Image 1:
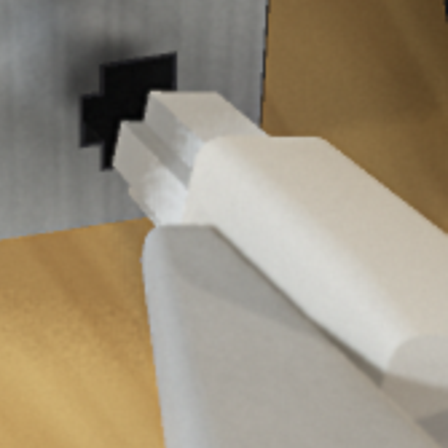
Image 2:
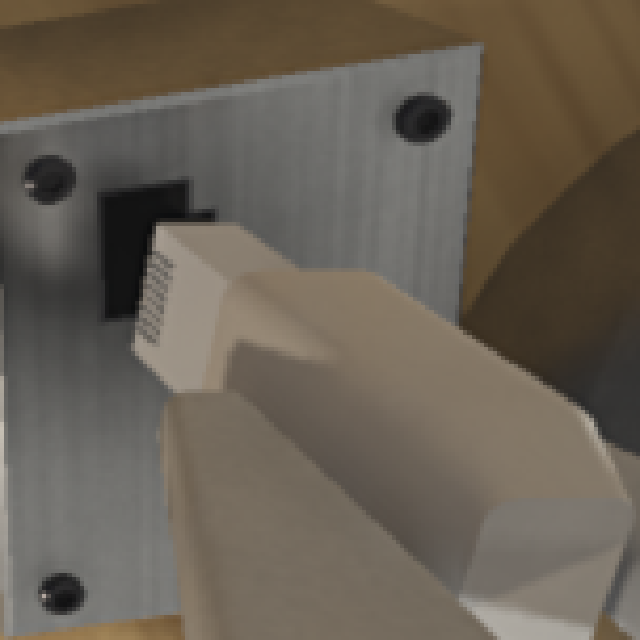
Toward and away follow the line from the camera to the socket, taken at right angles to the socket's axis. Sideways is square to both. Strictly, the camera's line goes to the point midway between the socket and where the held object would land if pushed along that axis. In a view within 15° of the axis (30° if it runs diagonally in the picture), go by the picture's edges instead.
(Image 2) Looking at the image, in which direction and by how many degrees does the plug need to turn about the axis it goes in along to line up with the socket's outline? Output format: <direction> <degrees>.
counterclockwise 10
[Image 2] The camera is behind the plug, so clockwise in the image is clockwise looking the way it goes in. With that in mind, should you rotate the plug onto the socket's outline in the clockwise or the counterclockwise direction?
Rotate it in the counterclockwise direction.
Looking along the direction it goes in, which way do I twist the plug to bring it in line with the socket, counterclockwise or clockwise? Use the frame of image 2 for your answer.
Twist it 10° counterclockwise.
